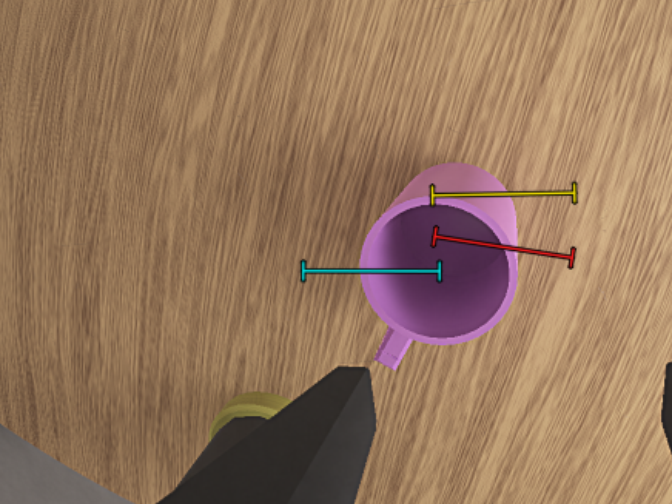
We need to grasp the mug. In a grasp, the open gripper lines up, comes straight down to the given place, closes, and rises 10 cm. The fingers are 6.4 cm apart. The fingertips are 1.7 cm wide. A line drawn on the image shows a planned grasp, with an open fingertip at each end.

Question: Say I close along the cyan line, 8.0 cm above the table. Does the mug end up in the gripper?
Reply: Yes.
